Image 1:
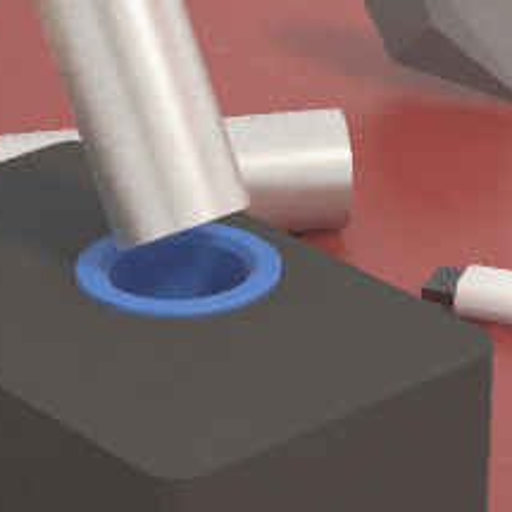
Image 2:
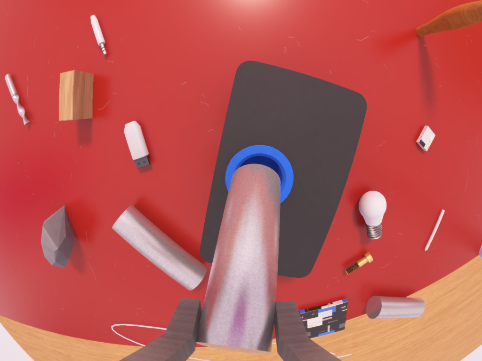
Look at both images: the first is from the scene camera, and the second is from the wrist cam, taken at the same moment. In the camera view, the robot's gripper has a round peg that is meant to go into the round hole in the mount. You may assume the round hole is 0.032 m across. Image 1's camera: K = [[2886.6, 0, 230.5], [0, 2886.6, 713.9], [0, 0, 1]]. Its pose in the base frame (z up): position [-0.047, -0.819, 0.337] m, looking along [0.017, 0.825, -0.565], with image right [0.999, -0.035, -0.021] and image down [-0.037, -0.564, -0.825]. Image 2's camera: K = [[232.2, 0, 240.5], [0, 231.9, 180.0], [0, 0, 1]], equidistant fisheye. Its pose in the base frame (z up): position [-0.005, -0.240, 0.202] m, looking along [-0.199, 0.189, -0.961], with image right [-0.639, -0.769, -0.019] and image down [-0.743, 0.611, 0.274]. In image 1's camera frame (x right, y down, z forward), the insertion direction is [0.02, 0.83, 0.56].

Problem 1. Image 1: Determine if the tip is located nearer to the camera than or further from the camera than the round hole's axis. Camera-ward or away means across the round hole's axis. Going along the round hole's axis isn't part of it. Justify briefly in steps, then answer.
Image 1: tip at (185, 228), round hole at (178, 264)
Image 2: tip at (255, 182), round hole at (259, 179)
Let g be the gap along the axis, d the offset away from image 1's camera, and s the offset to the right in image 1
s ≈ 1.9 mm
In image 1 it looks 8.1 mm out along the axis: 0.9 g + 0.43 d = 8.1
In image 2 it looks -2.8 mm across the axis (right is positive): -0.9 d - 0.44 s = -2.8
Solving: g = 8.0 mm, d = 2.2 mm
=> Further
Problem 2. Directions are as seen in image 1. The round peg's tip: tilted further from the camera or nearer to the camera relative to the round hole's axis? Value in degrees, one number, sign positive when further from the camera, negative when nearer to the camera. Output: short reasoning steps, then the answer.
If it were straight, the round peg would be seen about 65° from end-on
It's seen about 89° from end-on
Its tail end leans 89 - 65 = 24° further from the camera, so its tip points nearer to the camera
=> -24
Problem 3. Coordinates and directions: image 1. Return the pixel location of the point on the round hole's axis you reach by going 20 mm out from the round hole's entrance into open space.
(175, 182)
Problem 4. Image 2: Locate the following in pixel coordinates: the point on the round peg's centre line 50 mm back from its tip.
(247, 252)
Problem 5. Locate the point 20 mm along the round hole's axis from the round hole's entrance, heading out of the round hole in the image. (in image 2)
(261, 188)
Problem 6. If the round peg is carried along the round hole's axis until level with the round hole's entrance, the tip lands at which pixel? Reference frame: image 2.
(255, 179)
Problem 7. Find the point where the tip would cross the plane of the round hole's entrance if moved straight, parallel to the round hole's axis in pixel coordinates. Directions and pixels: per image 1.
(186, 260)
